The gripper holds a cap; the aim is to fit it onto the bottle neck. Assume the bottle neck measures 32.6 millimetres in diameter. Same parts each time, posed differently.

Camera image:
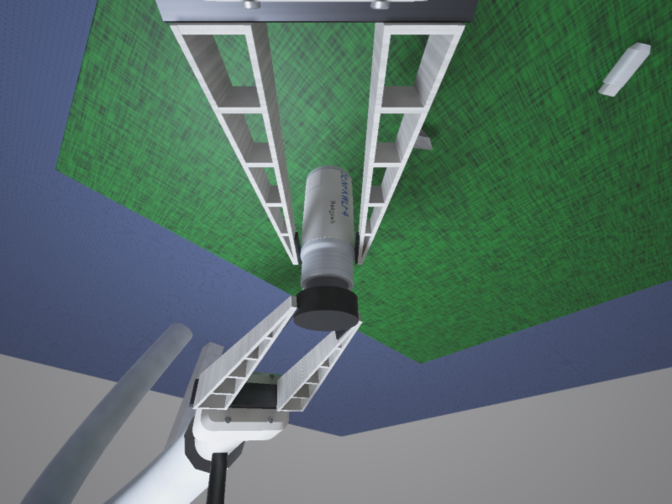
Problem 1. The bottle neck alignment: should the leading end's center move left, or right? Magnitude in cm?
right, 0.02 cm
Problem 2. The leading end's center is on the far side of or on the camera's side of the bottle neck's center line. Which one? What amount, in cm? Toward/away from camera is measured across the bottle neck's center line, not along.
camera's side, 0.02 cm
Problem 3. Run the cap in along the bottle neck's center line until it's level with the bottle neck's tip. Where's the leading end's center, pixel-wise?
(326, 286)
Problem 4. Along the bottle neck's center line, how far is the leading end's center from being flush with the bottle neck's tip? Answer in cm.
0.85 cm

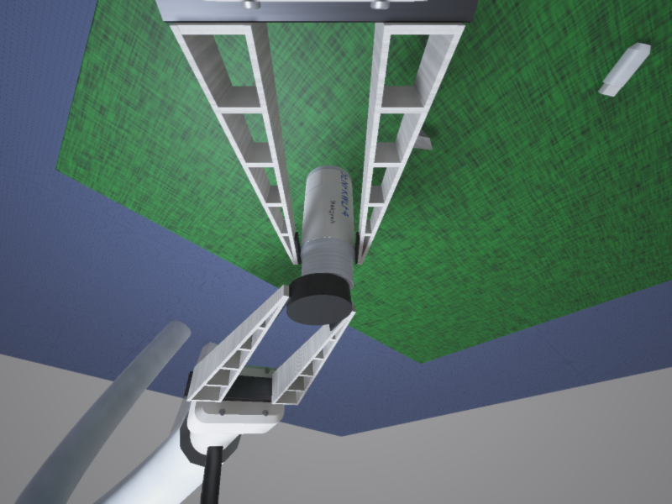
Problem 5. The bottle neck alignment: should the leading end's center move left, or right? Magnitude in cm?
right, 0.50 cm
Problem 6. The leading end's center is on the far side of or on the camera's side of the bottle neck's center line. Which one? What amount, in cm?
camera's side, 0.28 cm
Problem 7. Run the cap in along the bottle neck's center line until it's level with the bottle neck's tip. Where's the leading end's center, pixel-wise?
(319, 284)
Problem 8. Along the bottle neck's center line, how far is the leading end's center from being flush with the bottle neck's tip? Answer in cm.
0.41 cm

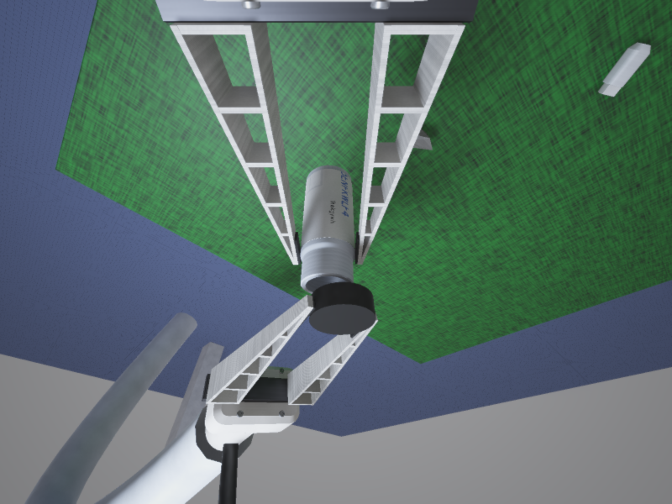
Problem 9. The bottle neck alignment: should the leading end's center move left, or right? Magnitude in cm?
left, 0.87 cm
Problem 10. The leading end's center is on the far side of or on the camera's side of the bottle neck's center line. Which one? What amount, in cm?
camera's side, 0.17 cm
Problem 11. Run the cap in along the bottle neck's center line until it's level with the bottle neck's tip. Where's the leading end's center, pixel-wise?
(341, 285)
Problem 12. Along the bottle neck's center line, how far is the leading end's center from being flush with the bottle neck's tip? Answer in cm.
0.93 cm

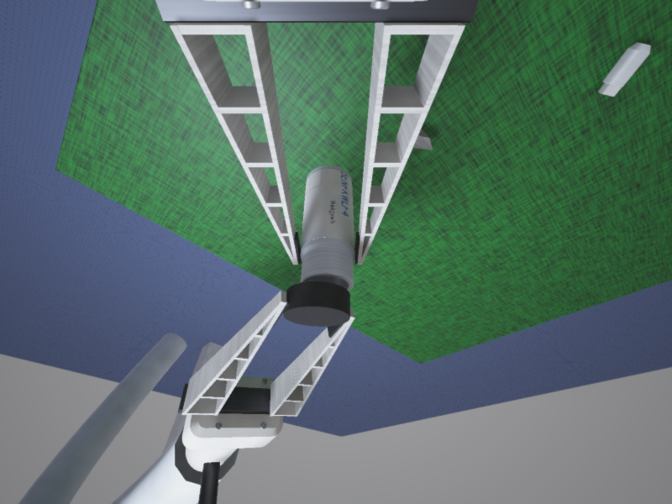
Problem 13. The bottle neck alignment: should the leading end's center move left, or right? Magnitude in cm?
right, 0.52 cm
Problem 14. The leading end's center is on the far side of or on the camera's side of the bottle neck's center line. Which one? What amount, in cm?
camera's side, 0.48 cm
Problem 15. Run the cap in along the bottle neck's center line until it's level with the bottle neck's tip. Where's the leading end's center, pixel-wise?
(318, 282)
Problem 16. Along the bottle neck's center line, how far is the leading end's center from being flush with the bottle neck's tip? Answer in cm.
0.75 cm

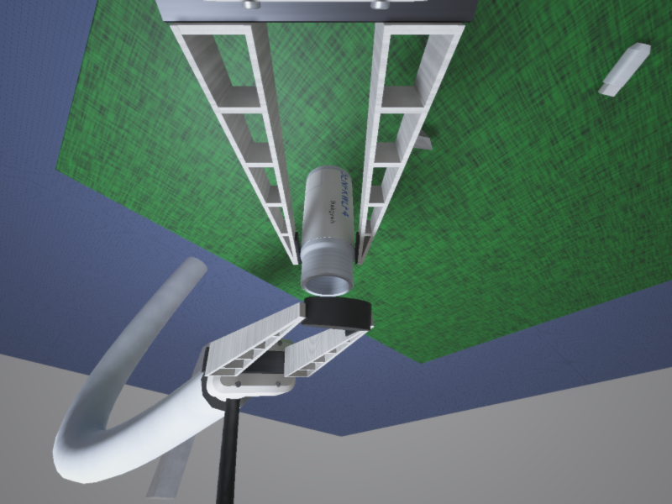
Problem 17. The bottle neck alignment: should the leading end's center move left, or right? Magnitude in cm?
left, 0.63 cm
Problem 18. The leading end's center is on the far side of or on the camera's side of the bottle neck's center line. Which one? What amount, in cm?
camera's side, 1.13 cm
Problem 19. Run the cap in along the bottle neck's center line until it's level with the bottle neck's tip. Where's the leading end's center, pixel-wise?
(337, 277)
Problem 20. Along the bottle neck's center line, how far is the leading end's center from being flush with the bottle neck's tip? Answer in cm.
1.48 cm

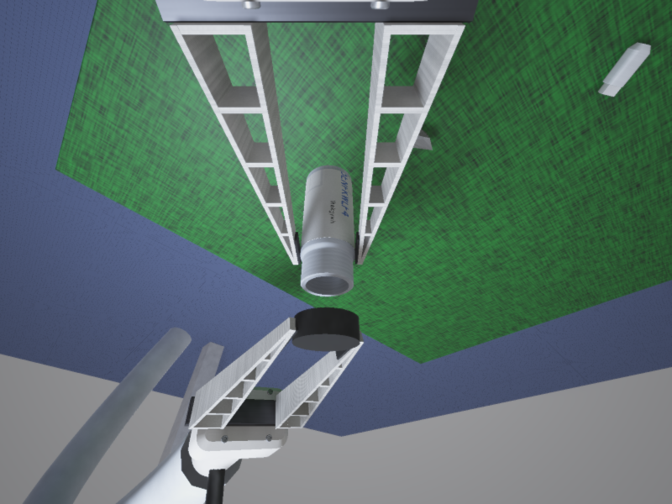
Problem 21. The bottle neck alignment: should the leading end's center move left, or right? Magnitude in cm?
0.00 cm
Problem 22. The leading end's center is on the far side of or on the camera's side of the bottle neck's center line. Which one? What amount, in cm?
0.00 cm
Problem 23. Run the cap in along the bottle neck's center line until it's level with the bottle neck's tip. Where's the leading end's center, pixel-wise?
(327, 286)
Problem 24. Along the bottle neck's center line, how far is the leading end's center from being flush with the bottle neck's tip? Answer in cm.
2.06 cm
